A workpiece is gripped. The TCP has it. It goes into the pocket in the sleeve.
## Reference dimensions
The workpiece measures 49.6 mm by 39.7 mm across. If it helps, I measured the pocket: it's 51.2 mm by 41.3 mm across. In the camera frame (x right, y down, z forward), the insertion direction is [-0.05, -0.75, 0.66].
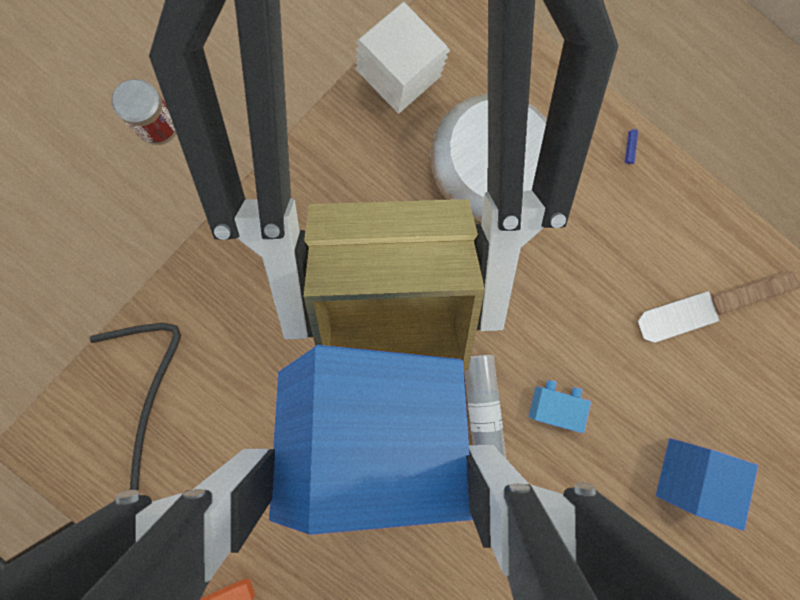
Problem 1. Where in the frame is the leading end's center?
[367, 364]
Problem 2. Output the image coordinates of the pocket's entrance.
[395, 337]
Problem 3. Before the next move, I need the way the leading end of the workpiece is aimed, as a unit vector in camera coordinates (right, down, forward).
[-0.02, -0.94, 0.34]
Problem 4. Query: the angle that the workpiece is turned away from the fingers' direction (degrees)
71°
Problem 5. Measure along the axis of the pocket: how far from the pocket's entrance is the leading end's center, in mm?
10.2 mm
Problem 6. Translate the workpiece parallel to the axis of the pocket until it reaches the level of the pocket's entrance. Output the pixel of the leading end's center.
[367, 340]
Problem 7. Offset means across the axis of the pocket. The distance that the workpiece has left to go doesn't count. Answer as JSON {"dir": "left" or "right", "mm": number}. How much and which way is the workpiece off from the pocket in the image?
{"dir": "left", "mm": 9.8}
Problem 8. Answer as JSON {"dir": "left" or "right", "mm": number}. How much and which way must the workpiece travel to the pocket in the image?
{"dir": "right", "mm": 9.8}
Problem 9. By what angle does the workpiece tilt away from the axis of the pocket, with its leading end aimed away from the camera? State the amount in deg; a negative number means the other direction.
-22
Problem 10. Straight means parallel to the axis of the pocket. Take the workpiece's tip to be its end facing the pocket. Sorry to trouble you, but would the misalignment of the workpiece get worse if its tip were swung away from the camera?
No
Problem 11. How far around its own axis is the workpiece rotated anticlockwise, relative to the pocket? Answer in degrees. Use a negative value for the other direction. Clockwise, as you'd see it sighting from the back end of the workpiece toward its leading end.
-28
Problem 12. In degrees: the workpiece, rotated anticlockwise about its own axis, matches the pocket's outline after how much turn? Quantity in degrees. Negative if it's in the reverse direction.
28
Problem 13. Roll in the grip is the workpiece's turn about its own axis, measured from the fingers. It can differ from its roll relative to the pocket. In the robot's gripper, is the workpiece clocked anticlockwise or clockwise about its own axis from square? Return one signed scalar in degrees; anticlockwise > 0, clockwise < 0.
-28
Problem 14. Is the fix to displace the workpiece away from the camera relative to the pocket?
No
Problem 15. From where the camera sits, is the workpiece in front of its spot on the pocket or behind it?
behind
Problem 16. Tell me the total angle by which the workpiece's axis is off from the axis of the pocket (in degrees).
22°
